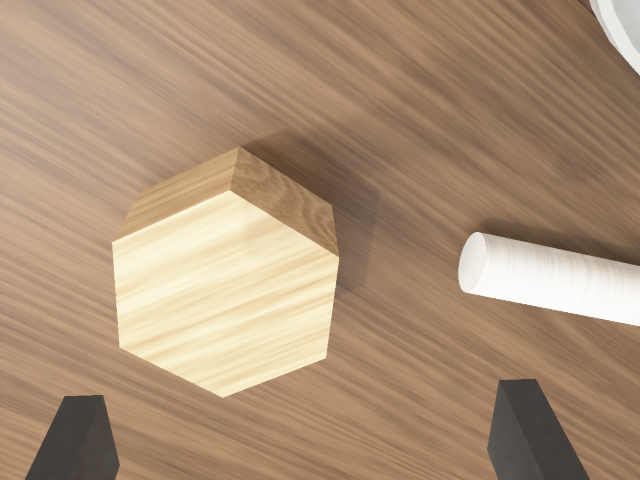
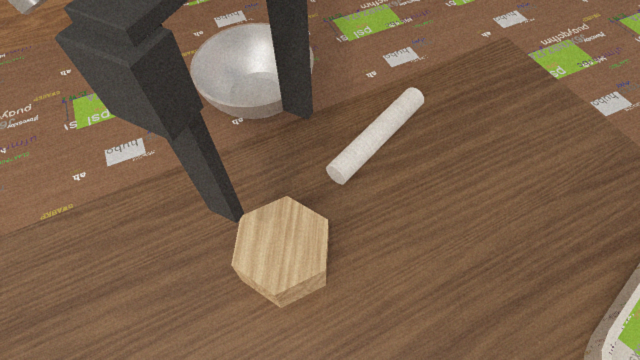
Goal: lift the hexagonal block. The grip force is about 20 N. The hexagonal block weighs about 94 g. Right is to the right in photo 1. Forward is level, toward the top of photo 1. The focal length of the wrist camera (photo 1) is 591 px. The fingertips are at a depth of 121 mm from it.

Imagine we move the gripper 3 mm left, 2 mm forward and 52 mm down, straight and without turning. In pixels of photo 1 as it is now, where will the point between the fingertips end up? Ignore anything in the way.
(289, 279)

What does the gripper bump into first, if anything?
Nothing

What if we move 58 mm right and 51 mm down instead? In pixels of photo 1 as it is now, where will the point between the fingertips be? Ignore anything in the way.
(502, 282)

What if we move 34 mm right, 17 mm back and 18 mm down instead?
(441, 415)

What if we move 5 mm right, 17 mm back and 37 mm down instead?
(319, 366)

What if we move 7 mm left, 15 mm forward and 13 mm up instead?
(262, 415)

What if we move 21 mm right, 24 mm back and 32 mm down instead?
(378, 396)
